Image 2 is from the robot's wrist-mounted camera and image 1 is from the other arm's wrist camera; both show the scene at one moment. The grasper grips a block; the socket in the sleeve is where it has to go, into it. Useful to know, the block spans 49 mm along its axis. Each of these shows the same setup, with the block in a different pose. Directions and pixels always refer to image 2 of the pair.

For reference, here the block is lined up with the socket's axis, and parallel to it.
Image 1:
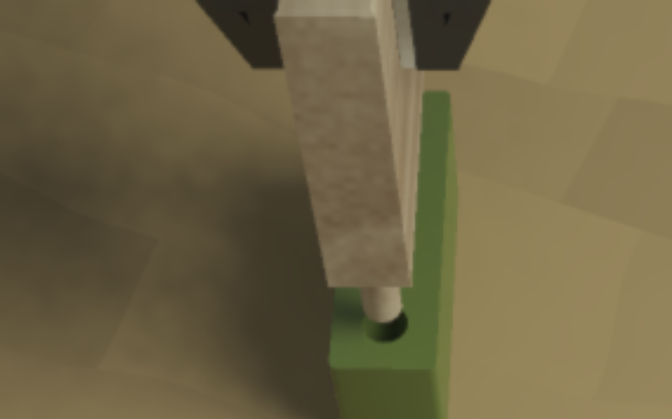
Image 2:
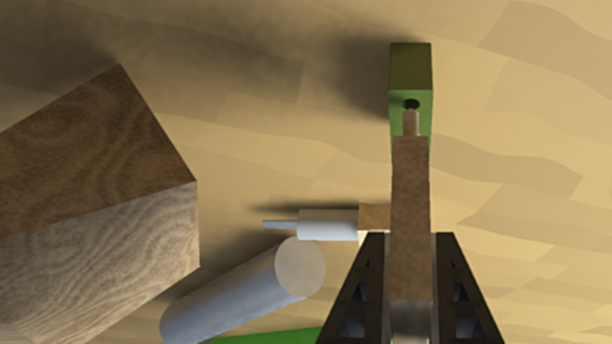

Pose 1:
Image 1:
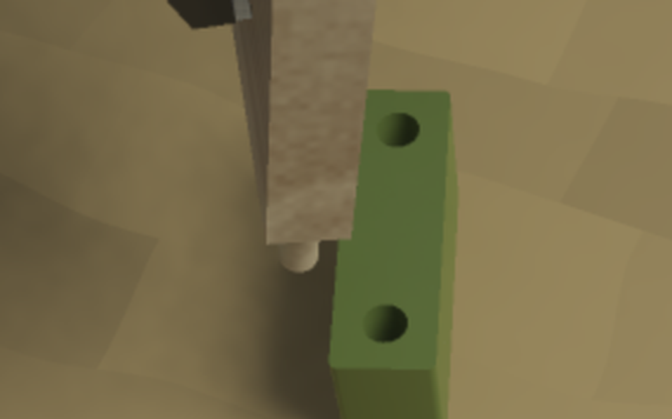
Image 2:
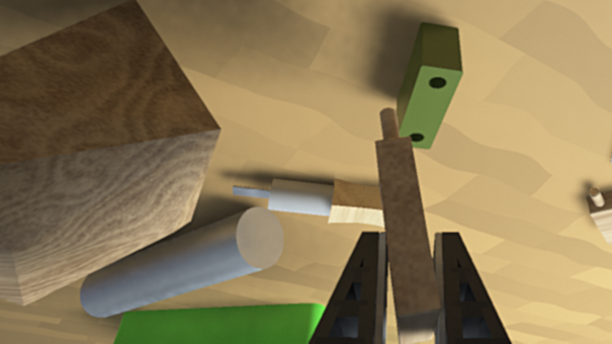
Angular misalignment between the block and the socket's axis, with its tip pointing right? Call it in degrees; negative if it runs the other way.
-9.0

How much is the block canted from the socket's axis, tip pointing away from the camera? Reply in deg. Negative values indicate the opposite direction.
-5.9
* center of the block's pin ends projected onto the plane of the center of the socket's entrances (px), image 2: (390, 104)

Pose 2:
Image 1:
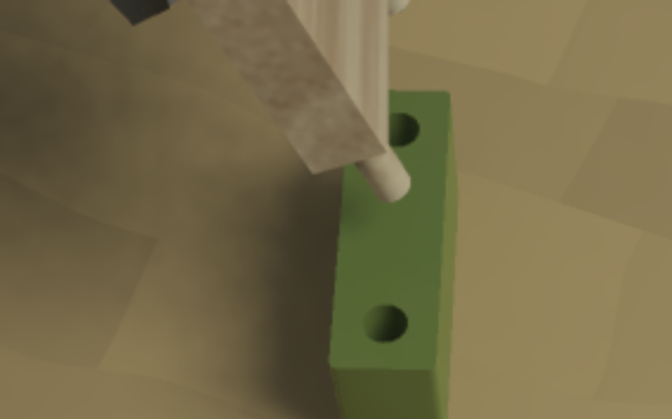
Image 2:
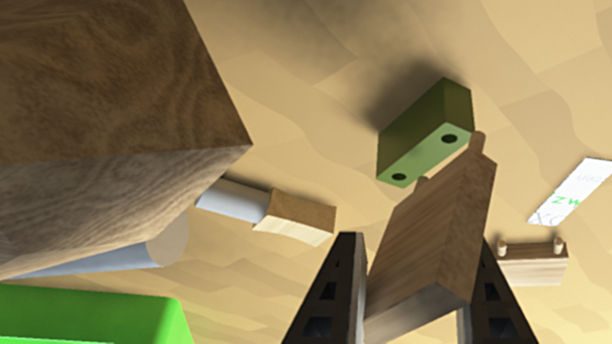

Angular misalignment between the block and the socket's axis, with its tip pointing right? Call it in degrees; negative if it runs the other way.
+15.3

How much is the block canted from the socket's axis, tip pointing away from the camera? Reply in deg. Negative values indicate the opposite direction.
+12.2
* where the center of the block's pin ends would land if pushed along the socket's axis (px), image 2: (449, 139)

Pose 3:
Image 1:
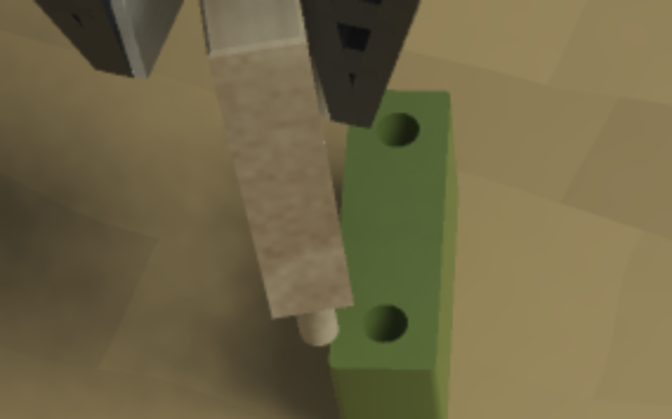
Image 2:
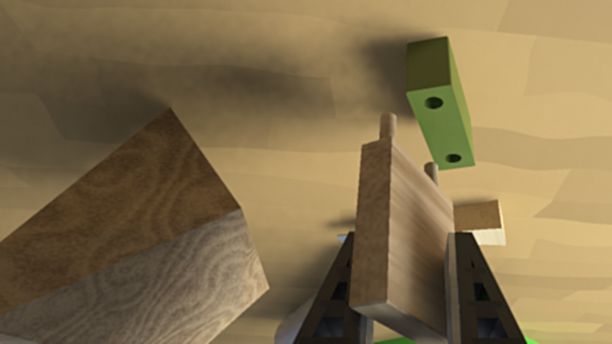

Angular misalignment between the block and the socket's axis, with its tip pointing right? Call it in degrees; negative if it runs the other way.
-0.2

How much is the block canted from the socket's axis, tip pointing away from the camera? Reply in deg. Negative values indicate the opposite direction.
0.0
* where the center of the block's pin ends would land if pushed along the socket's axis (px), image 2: (410, 141)

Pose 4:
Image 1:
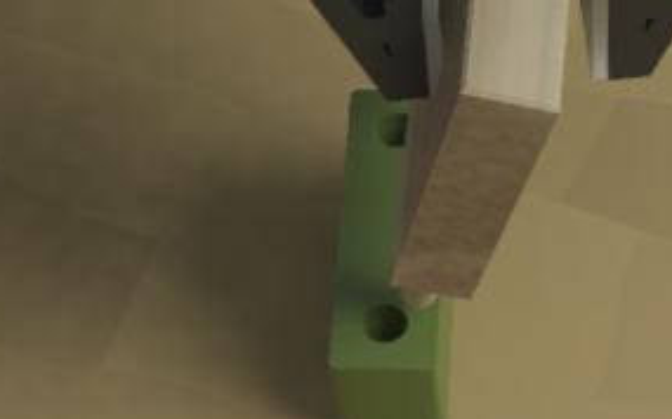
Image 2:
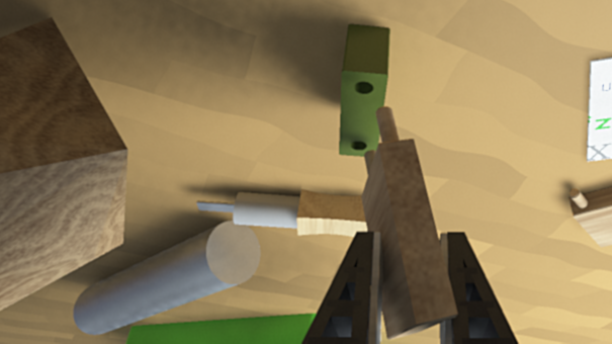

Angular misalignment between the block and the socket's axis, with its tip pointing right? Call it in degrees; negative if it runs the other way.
-14.4

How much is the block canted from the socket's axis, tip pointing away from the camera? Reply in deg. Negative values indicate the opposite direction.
-10.8
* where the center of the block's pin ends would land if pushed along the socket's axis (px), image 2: (377, 116)

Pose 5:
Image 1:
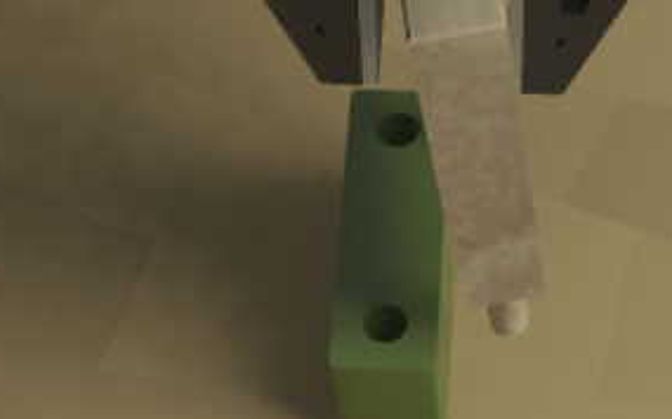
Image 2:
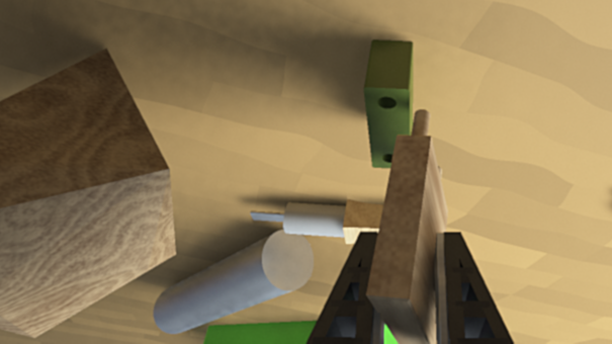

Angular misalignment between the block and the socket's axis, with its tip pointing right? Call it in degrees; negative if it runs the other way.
+4.4

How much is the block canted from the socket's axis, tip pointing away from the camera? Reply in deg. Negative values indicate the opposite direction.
-0.3
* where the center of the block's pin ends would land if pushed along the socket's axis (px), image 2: (429, 137)
